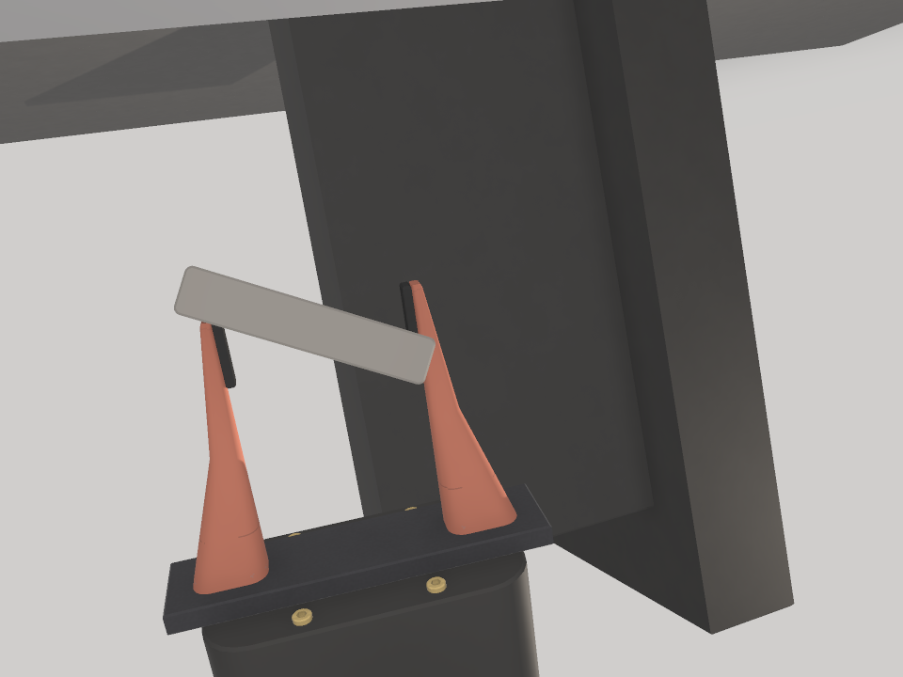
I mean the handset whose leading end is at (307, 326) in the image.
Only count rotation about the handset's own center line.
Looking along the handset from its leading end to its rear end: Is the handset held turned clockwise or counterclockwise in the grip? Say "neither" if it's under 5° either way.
Clockwise

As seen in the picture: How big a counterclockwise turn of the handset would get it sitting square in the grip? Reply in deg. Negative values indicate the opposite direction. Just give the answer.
28

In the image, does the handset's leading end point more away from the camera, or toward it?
Toward
